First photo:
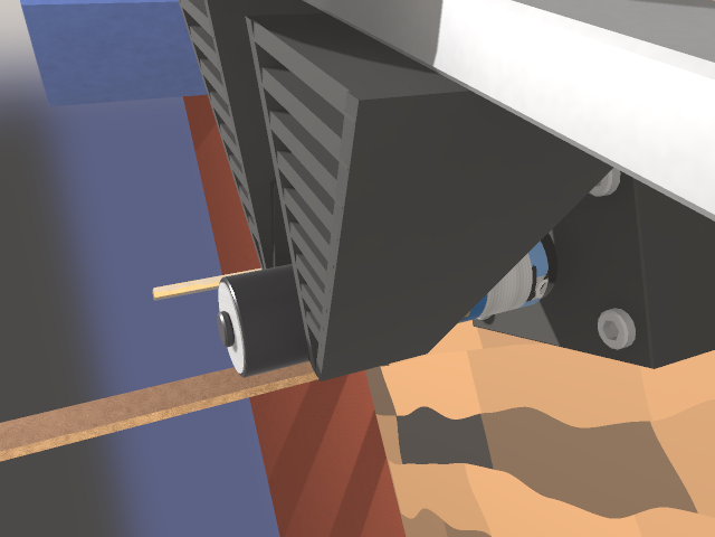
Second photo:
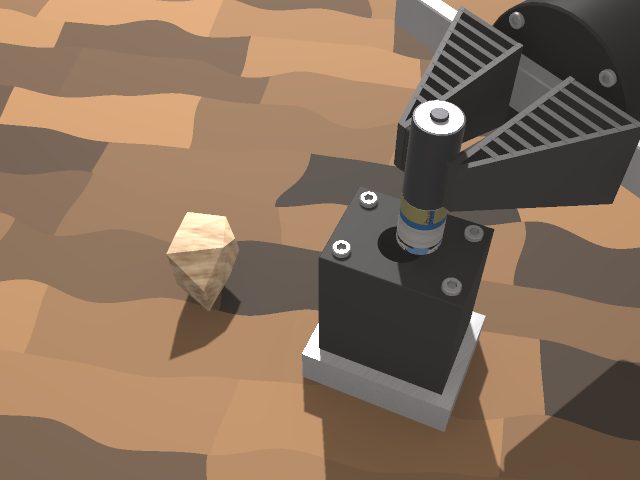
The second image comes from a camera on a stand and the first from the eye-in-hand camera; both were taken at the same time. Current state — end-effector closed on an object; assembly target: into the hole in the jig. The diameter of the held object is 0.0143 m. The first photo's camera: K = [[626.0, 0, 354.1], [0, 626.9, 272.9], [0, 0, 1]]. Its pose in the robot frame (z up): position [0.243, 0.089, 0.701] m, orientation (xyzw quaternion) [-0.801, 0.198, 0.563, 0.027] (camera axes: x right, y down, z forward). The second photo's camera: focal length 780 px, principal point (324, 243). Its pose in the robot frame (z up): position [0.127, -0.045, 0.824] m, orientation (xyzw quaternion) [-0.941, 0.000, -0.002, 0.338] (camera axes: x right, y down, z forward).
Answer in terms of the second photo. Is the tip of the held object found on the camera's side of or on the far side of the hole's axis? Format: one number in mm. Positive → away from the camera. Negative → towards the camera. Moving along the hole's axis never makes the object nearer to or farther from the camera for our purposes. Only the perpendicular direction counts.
-1
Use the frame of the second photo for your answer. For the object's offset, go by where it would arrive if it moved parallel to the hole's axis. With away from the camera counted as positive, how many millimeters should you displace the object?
1 mm
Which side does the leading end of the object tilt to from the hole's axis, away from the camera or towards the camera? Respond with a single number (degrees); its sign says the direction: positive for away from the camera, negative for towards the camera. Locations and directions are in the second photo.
0
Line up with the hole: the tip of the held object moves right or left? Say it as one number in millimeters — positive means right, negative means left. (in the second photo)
-5
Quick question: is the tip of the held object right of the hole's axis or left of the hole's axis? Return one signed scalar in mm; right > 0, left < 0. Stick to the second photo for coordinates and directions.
5
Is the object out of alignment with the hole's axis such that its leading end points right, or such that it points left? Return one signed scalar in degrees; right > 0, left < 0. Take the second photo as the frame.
-1
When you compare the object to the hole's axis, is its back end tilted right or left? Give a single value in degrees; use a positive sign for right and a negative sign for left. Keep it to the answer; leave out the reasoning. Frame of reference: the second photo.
1
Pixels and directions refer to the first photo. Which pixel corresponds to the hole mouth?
(528, 257)
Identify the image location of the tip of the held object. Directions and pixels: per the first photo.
(521, 263)
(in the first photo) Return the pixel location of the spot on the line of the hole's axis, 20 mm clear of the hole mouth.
(432, 278)
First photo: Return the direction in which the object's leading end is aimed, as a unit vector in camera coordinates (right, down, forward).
[0.91, -0.19, 0.37]
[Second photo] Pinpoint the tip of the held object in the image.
(418, 237)
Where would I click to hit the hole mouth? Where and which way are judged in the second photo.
(401, 244)
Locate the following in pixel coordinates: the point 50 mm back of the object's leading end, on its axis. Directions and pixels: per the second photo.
(439, 116)
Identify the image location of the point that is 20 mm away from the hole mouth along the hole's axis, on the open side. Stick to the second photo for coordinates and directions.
(406, 201)
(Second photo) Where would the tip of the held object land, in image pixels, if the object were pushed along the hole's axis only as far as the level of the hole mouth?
(417, 248)
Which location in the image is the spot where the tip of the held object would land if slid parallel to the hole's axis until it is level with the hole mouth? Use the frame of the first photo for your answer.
(548, 257)
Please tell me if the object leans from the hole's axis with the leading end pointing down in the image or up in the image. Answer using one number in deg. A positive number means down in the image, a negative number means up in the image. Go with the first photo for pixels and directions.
0
